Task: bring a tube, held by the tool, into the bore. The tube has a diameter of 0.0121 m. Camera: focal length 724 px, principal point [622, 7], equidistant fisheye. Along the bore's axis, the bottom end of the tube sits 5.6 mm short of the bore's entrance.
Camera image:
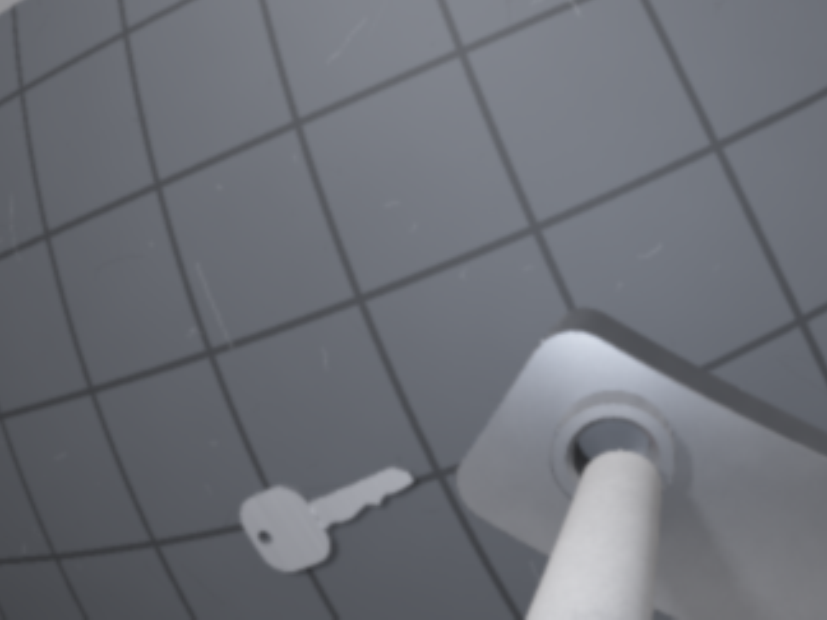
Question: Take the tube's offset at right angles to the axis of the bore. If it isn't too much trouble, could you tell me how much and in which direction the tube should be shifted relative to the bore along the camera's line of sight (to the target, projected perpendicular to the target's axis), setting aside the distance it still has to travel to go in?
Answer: 2.7 mm toward the camera

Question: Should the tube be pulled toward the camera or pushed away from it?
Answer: pulled

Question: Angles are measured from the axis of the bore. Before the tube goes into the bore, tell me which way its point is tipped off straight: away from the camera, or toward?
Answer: Toward

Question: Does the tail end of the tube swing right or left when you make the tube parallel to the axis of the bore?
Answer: right

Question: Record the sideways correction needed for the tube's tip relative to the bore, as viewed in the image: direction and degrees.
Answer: Left, 4.4°

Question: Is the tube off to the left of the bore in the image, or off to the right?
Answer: It's off to the right.

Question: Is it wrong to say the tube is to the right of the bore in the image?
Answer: No
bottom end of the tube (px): [621, 486]
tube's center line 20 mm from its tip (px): [609, 541]
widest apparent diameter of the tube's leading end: 81 px
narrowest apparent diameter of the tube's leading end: 69 px
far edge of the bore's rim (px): [612, 495]
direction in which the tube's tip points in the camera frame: [0.07, 0.27, 0.96]
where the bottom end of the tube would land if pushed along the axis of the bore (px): [621, 475]
